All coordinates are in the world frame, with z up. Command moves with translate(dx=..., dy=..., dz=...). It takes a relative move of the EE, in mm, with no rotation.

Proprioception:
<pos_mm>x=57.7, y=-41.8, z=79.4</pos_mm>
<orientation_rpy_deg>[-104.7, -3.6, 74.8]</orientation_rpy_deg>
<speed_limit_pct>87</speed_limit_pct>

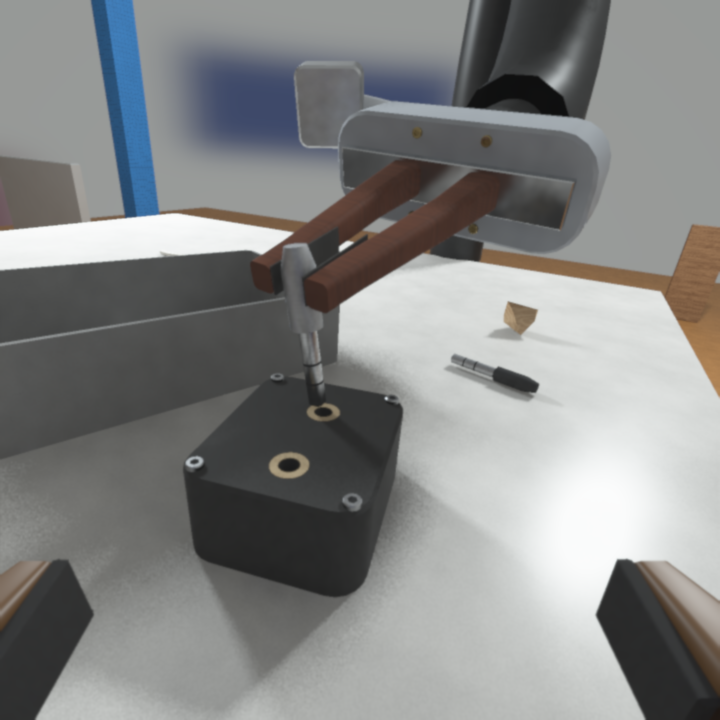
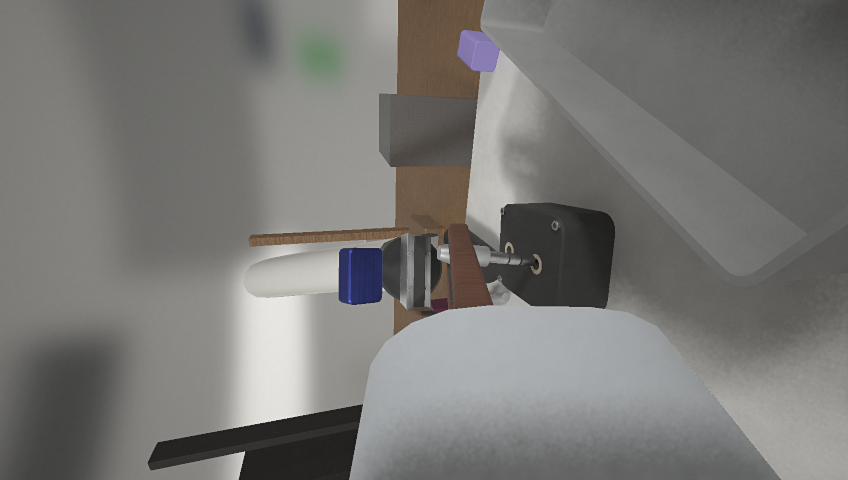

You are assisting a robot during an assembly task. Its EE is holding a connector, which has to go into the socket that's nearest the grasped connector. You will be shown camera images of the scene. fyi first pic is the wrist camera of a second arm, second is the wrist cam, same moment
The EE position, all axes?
x=57.7, y=-41.8, z=79.4
